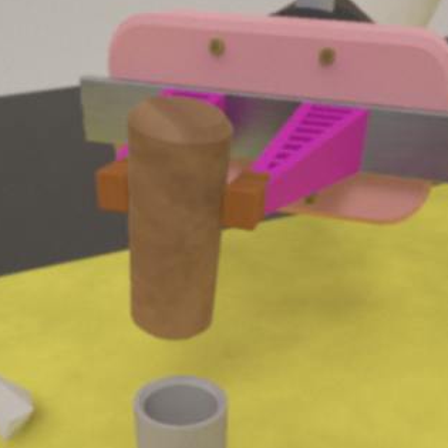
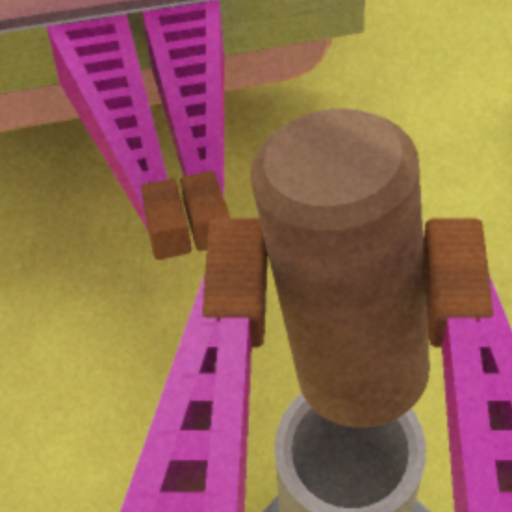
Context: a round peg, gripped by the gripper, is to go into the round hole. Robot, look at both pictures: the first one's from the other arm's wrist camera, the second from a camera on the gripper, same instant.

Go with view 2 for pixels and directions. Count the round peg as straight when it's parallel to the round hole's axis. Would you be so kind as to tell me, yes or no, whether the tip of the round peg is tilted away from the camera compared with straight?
No
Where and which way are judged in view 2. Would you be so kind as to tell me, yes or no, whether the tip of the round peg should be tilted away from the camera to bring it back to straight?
Yes
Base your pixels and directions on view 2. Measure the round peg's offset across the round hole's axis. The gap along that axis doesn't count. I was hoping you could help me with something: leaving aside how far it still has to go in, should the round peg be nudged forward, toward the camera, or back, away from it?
forward
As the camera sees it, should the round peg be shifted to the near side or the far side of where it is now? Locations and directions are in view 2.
the near side
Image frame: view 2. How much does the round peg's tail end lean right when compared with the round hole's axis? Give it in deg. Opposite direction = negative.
-8
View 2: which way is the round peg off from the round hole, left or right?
right
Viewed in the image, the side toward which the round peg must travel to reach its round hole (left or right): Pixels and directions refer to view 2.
Left
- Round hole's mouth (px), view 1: x=180, y=400
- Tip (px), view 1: x=171, y=320
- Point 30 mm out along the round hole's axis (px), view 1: x=178, y=303
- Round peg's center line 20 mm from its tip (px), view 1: x=174, y=248
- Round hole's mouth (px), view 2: x=350, y=446
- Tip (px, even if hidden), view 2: x=364, y=374
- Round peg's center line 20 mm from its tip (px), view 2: x=353, y=298
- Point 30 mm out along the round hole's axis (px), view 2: x=357, y=371
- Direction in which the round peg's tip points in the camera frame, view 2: [0.11, 0.70, 0.71]
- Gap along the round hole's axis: 25.8 mm
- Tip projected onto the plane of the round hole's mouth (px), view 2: x=357, y=437
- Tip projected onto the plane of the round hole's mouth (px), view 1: x=174, y=402
